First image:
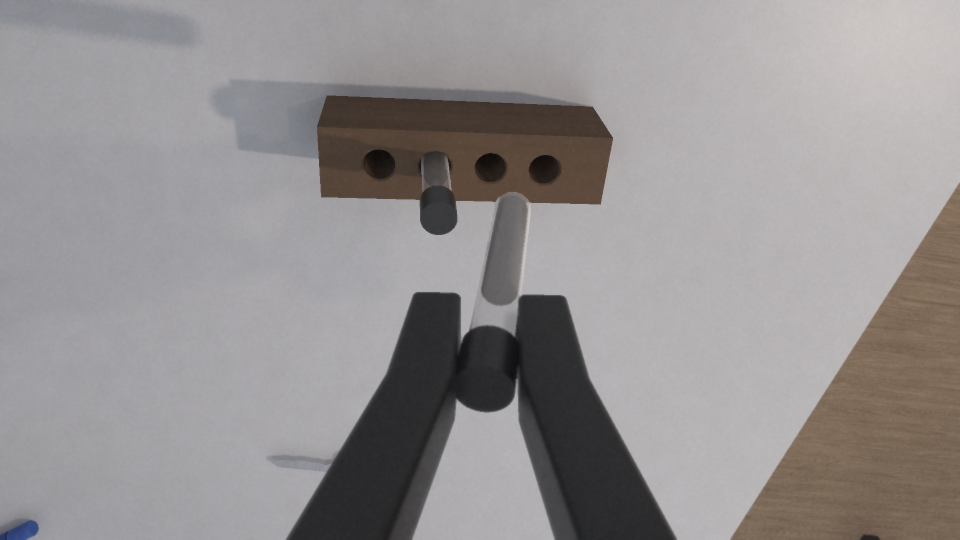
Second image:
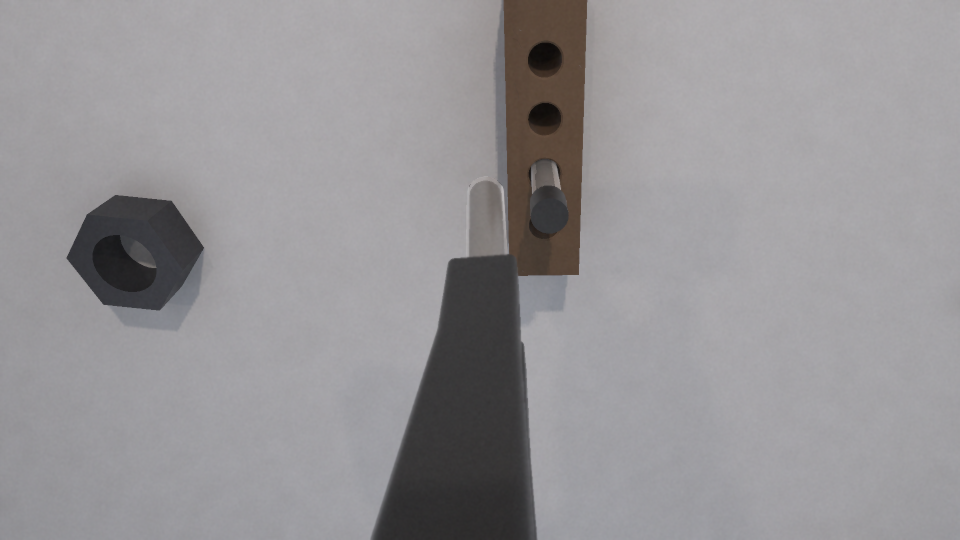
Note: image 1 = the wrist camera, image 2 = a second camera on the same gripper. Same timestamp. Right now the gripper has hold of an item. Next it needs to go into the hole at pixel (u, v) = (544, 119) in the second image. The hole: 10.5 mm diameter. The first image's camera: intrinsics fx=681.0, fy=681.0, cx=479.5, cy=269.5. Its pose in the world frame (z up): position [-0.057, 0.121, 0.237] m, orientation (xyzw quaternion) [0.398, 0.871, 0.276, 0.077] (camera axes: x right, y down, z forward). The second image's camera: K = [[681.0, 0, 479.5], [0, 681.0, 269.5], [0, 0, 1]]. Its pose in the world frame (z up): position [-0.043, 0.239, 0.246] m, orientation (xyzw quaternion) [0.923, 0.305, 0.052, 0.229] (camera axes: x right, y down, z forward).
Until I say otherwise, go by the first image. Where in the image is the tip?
(513, 206)
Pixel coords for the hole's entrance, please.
(490, 168)
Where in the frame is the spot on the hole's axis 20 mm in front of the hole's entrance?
(496, 195)
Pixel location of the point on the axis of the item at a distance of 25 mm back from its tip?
(504, 262)
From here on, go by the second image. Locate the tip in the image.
(485, 190)
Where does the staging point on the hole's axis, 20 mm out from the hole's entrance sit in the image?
(547, 137)
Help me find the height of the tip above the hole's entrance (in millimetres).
59
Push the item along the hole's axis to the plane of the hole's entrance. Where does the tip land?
(492, 126)
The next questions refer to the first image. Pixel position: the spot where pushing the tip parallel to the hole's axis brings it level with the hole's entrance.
(489, 119)
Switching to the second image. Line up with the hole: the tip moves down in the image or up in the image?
Up
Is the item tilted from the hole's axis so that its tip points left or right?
Left
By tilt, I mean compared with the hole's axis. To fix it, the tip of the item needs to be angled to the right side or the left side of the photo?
It needs to be angled to the right side.
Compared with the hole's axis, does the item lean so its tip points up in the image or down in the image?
Up
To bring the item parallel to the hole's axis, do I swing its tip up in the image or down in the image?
Down
